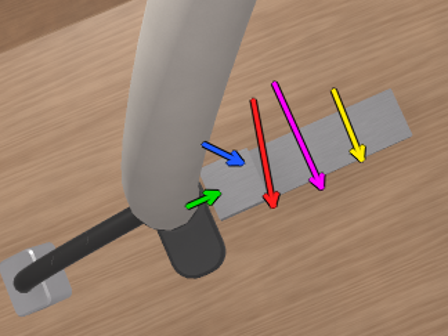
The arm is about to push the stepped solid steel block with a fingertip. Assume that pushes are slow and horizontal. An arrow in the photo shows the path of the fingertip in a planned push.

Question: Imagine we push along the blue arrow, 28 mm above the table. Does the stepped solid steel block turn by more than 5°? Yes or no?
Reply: Yes
